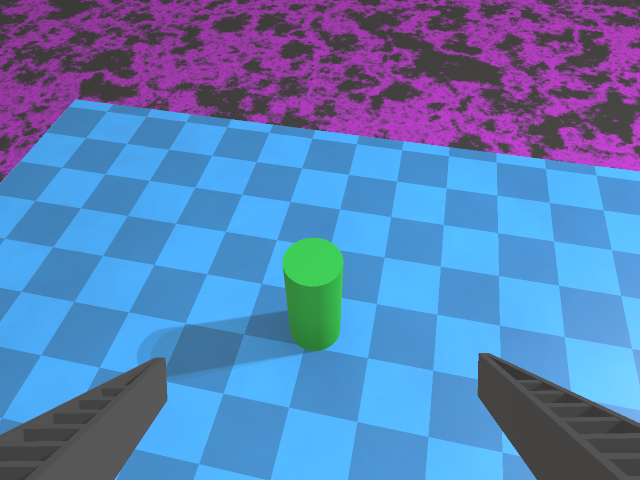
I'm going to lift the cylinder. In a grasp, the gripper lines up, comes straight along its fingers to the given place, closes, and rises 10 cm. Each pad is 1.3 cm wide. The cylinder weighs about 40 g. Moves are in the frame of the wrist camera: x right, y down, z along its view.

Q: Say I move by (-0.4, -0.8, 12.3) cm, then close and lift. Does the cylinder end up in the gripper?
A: Yes.
